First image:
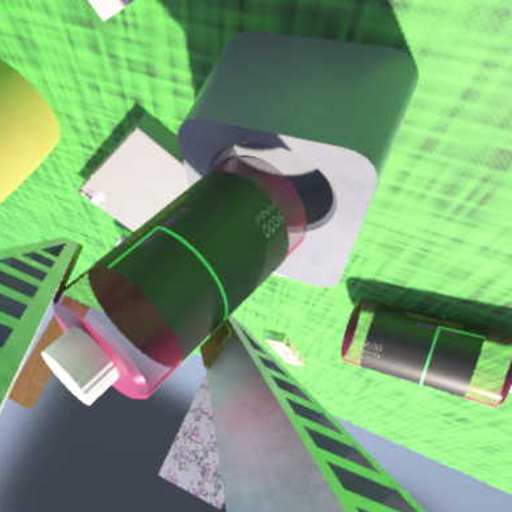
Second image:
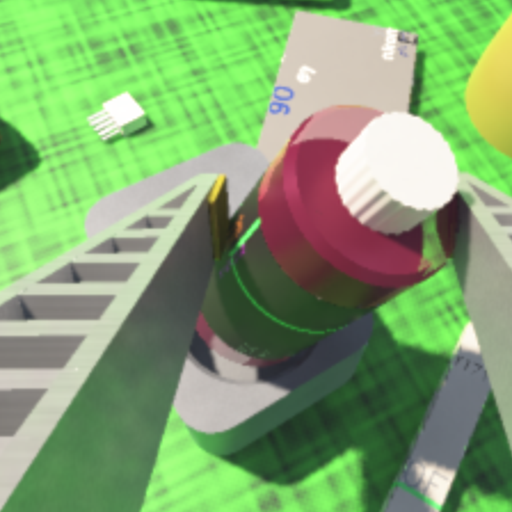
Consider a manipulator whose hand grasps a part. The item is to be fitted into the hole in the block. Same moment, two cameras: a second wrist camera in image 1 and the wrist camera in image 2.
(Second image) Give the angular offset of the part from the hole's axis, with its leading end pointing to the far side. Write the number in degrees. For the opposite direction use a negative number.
6
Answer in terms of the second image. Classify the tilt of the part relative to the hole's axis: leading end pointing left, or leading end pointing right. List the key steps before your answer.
Leading end at (252, 301)
50 mm back along its center line: (316, 244)
If it were straight, that would be at (248, 224)
The difference has a component of 66.3 px right
At about 4.0 px/mm, that's 66.3 / 4.0 = 16.6 mm
Its back end leans asin(16.6 / 50) = 19° that way, so its leading end points left
Answer: Left
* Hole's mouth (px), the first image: (268, 192)
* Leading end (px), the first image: (258, 205)
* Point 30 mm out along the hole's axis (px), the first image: (236, 258)
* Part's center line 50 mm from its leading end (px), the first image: (168, 286)
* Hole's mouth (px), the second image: (249, 309)
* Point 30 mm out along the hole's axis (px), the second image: (247, 270)
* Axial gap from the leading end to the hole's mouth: 6.8 mm
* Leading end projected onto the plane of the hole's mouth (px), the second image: (253, 309)
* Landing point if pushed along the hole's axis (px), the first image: (265, 190)
